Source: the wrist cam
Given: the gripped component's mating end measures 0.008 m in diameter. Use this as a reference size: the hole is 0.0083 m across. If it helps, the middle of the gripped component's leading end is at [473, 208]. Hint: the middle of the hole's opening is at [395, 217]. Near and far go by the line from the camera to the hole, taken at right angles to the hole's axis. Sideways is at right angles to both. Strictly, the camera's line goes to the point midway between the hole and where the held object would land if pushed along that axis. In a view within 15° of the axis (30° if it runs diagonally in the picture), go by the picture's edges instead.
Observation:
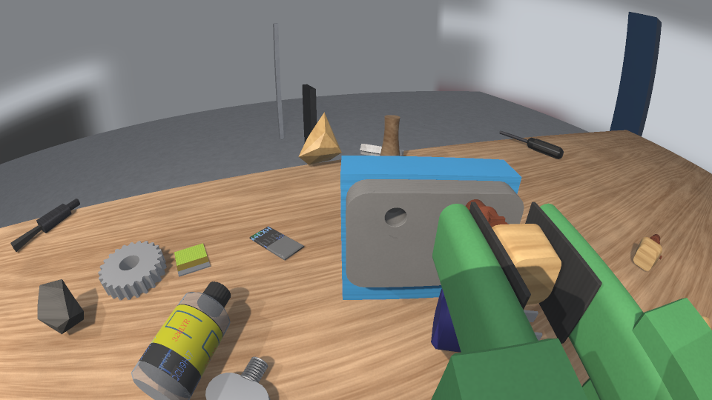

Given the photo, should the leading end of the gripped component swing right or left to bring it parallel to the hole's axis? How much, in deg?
Right, 3 degrees

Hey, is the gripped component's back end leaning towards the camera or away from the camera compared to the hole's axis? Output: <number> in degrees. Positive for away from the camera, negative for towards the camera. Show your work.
If it were straight, the gripped component would be seen about 38° from end-on
It's seen about 33° from end-on
Its back end leans 38 - 33 = 5° towards the camera, so its leading end points away from the camera
=> -5
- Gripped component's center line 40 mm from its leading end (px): [522, 270]
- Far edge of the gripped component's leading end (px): [476, 216]
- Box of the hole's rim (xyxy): [384, 208, 407, 226]
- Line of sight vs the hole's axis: 34 degrees
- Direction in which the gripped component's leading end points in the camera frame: [-0.02, -0.39, 0.92]
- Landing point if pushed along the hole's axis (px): [472, 206]
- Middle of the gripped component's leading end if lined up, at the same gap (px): [396, 220]
